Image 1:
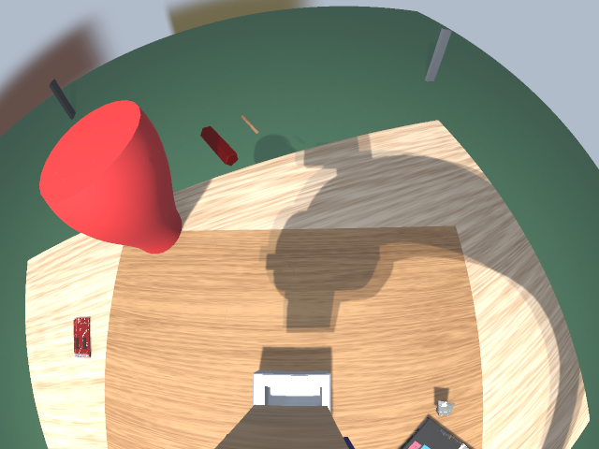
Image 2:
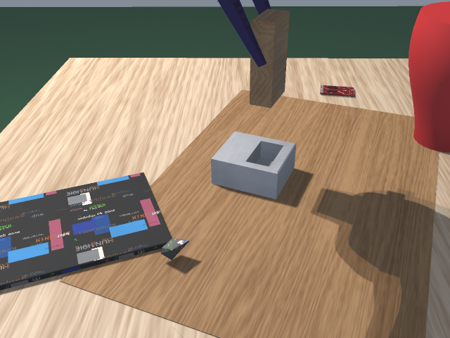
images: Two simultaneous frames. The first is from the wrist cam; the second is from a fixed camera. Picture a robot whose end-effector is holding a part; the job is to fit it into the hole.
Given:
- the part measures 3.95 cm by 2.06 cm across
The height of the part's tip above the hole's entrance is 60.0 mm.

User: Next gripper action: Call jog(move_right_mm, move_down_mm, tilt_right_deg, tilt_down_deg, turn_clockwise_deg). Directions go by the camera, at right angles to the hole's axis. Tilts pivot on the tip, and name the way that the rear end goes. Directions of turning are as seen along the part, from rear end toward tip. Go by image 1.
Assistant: jog(0.0, 0.1, 0, 0, 0)
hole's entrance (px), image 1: (293, 402)
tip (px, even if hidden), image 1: (290, 422)
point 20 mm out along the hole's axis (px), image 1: (292, 407)
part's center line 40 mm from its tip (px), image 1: (287, 447)
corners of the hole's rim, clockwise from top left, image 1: (265, 386), (321, 386), (321, 416), (264, 415)
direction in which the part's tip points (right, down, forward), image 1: [0.00, 0.46, 0.89]
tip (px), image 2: (267, 98)
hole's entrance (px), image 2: (265, 153)
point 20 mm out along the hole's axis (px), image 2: (265, 135)
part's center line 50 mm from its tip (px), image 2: (269, 45)
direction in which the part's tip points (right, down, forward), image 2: [0.02, 0.84, 0.54]
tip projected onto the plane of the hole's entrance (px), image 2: (265, 153)
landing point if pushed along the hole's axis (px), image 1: (293, 401)
